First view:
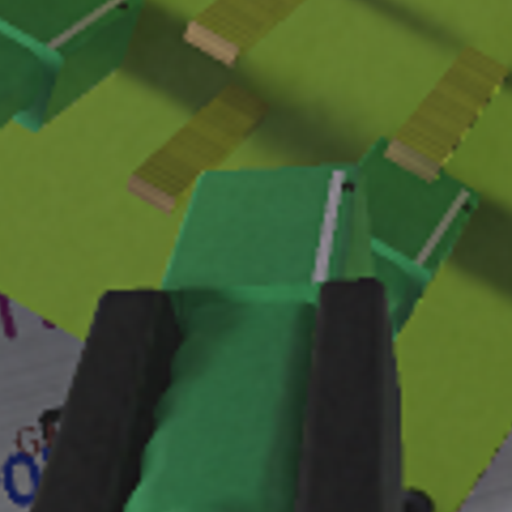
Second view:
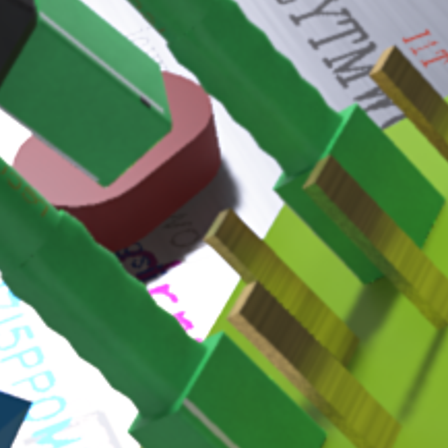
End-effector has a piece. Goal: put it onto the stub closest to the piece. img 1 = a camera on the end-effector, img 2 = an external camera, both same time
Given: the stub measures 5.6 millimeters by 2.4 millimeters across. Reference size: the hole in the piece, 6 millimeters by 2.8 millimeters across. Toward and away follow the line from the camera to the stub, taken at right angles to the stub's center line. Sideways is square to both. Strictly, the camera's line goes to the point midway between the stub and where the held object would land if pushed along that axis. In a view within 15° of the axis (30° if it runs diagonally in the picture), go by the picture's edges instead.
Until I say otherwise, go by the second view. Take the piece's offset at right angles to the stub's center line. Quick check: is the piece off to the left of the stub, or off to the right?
It's off to the right.
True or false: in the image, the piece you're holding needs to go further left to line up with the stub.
True
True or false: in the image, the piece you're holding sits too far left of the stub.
False
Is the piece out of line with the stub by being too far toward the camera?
No
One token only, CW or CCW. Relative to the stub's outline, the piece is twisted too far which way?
CCW
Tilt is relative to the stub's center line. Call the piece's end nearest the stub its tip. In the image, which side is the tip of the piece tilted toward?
Right
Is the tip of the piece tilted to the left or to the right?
The tip is tilted to the right.
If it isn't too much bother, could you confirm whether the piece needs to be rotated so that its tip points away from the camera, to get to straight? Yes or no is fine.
No
